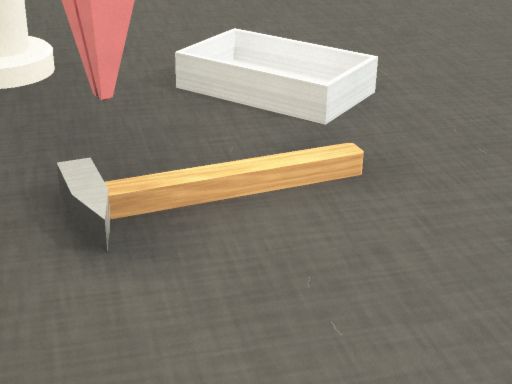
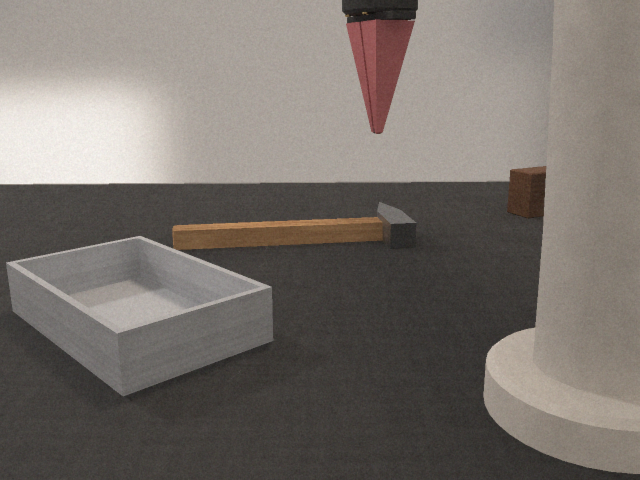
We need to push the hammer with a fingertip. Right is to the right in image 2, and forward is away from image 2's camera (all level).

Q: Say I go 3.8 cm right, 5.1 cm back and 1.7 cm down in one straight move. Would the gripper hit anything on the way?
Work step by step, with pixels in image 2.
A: Path of the gripper's tip: (376, 133) to (431, 162)
Height above the table: 8.2 cm to 6.5 cm
Nothing is in the way.
Answer: No
